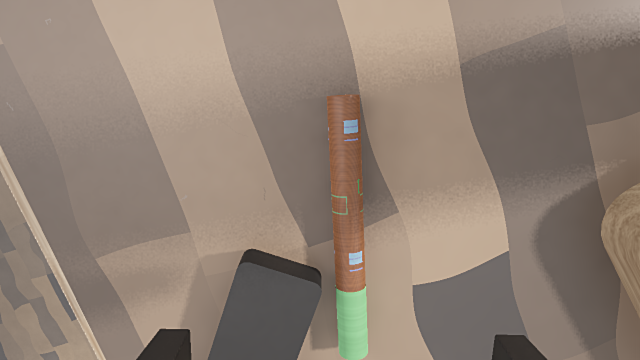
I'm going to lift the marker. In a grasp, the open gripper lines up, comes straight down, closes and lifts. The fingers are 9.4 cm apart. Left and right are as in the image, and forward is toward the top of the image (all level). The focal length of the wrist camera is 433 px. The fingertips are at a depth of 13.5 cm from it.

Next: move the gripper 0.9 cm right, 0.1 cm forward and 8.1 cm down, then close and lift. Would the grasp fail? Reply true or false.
true
